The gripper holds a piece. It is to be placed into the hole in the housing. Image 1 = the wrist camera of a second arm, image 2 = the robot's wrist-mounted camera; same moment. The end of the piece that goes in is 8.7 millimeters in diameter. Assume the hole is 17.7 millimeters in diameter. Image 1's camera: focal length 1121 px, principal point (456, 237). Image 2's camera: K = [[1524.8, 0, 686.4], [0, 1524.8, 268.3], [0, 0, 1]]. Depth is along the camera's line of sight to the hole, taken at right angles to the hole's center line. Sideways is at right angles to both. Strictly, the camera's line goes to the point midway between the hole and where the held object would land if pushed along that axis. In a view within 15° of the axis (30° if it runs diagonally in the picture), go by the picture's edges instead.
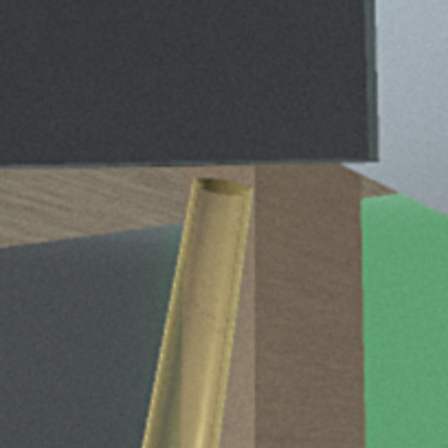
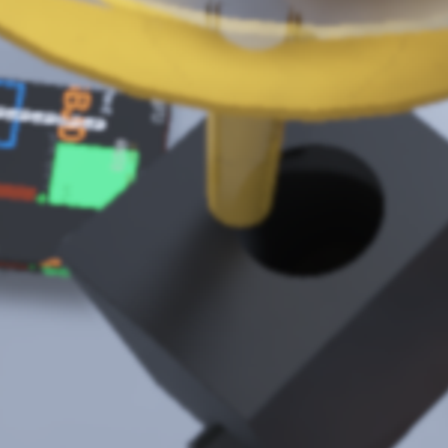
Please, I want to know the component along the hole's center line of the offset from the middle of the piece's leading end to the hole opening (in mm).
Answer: 2.3
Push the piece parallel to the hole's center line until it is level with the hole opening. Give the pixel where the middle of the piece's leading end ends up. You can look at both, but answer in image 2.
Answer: (244, 208)
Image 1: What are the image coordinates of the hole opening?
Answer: (170, 165)
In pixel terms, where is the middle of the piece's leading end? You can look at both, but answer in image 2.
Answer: (239, 199)
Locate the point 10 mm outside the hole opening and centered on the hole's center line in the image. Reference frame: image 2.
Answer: (293, 169)
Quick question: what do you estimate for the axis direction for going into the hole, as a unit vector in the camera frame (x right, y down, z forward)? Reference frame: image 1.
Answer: [-0.02, -1.00, -0.06]
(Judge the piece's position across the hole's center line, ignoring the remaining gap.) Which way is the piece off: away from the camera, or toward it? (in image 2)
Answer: away
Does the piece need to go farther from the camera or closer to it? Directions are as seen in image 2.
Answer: Closer to the camera, by 3.5 mm.
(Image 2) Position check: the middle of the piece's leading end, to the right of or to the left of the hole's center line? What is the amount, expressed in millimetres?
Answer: 6.7 mm left
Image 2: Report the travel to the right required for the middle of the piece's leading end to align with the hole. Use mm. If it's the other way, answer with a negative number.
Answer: 6.7
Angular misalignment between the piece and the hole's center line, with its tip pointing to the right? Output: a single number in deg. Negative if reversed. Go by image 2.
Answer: -13
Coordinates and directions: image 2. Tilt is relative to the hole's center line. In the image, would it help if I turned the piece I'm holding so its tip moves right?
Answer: Yes
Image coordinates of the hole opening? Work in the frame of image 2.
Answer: (309, 209)
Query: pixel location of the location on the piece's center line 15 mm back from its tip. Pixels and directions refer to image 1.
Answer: (203, 310)
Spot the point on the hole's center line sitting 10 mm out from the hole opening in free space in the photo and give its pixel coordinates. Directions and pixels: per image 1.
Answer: (174, 254)
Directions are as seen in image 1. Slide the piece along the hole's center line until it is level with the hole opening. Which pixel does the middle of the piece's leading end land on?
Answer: (222, 165)
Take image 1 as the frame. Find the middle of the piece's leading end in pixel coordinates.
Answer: (223, 184)
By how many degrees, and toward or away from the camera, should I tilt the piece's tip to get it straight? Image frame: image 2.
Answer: 7 degrees, toward the camera.
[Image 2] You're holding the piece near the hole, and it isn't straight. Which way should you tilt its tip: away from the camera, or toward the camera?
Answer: toward
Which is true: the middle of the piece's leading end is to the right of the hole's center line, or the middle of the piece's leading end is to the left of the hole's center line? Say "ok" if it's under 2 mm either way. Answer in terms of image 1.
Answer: right
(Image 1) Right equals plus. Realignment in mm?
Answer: -5.8 mm
